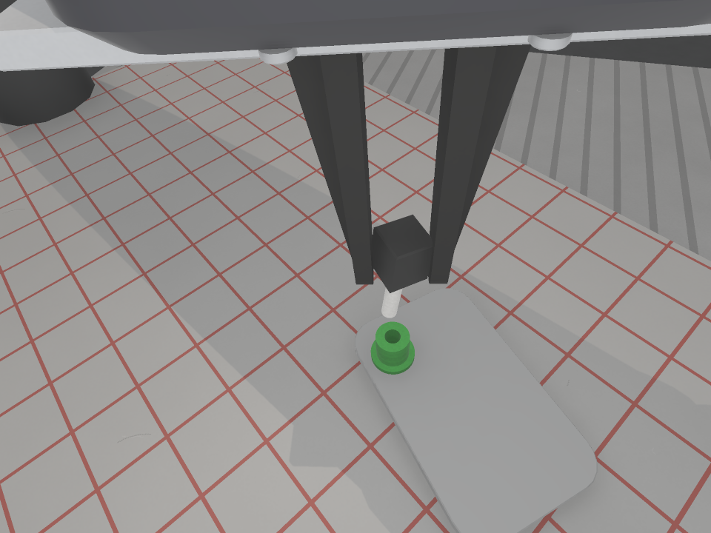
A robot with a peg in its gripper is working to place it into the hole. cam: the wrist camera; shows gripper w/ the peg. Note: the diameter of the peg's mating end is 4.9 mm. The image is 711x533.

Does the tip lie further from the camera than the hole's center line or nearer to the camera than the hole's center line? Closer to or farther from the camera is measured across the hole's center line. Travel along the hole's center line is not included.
Further

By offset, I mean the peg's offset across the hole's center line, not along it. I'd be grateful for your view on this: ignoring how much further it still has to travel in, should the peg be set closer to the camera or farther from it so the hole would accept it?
closer

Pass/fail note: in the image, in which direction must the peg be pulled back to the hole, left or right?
Right

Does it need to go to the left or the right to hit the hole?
right

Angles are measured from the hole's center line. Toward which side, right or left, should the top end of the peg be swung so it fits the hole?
left

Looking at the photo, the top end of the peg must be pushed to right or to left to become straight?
left
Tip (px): (389, 311)
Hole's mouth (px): (392, 336)
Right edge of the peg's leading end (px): (396, 312)
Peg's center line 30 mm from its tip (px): (402, 250)
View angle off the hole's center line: 29.2°
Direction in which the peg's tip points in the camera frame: [-0.05, 0.62, 0.79]
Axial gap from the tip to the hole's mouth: 11.0 mm
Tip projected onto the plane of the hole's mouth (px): (389, 329)
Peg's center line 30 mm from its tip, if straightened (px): (387, 250)
